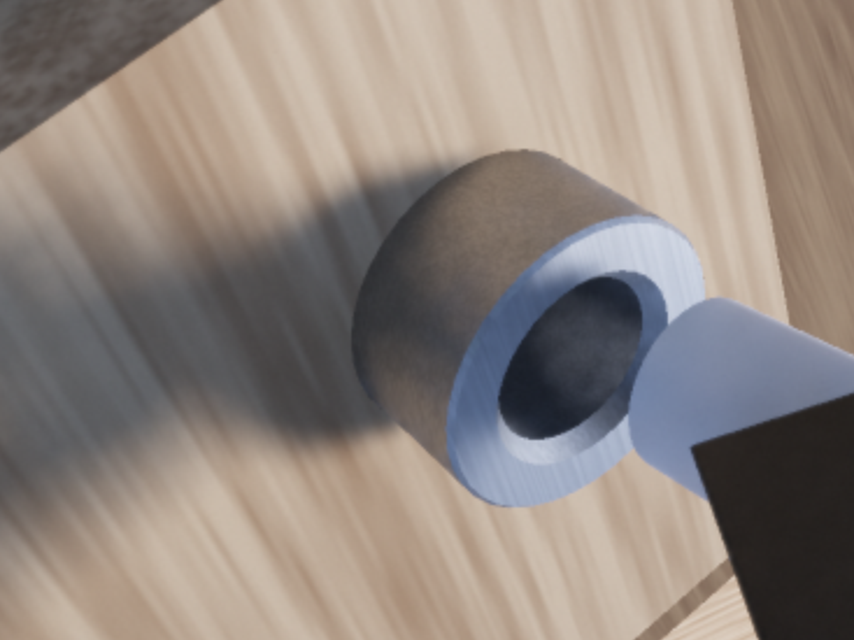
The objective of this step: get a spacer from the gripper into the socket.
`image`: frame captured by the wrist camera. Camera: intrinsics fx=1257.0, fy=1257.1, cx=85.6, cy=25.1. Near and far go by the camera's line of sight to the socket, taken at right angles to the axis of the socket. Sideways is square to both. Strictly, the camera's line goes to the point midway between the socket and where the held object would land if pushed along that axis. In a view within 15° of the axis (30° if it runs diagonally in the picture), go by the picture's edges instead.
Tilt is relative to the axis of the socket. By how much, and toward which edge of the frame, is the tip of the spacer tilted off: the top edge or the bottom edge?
6° toward the bottom edge

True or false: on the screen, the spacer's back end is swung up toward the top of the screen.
True

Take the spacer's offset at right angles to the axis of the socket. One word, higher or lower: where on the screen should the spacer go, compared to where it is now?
lower

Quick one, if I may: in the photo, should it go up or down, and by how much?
Down, 3.8 mm

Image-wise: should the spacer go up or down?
Down
